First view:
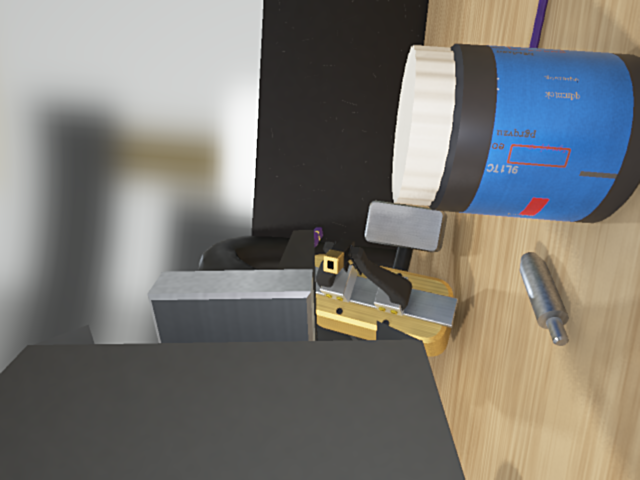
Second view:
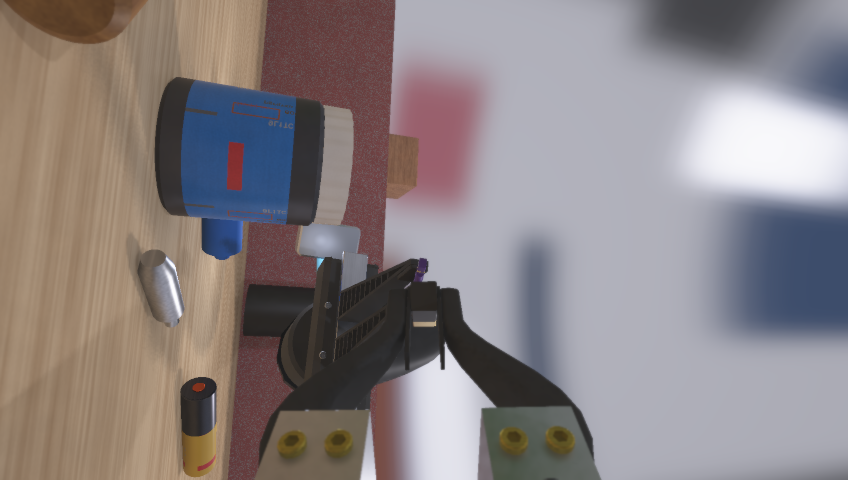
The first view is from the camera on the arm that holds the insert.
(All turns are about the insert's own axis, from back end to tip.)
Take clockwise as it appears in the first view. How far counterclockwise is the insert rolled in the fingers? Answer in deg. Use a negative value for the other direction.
8
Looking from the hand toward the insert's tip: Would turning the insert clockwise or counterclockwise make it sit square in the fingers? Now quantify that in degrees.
Clockwise, 8°
